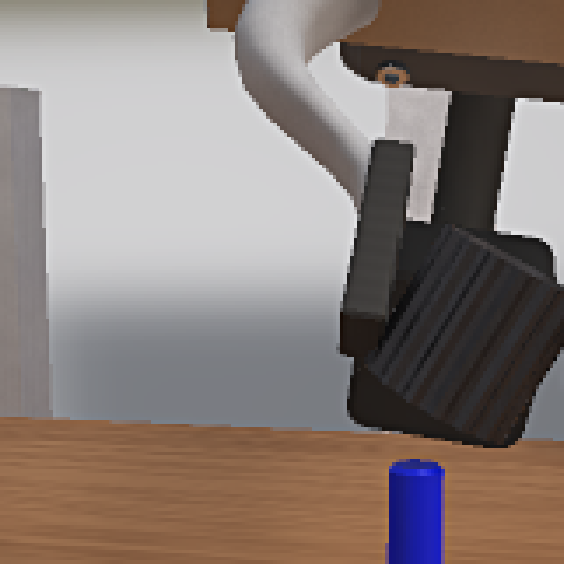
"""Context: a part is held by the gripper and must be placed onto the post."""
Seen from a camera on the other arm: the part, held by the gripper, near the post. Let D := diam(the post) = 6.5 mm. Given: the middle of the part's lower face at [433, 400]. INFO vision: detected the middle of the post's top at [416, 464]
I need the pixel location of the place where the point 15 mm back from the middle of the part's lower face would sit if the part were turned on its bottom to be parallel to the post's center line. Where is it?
[435, 275]
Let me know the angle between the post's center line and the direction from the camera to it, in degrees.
76°
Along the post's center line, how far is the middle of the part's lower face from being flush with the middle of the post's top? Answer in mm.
7.0 mm
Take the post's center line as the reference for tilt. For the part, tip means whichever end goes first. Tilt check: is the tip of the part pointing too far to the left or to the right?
left
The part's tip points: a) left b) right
a
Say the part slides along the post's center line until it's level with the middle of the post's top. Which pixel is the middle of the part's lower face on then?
[432, 457]
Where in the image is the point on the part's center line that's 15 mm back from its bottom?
[500, 292]
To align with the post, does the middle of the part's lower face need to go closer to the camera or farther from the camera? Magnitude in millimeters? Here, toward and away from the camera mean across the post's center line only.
closer, 3.9 mm
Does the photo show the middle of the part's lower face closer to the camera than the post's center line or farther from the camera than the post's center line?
farther
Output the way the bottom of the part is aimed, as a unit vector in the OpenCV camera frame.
[-0.46, 0.85, 0.26]
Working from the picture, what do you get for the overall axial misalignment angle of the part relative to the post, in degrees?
30°
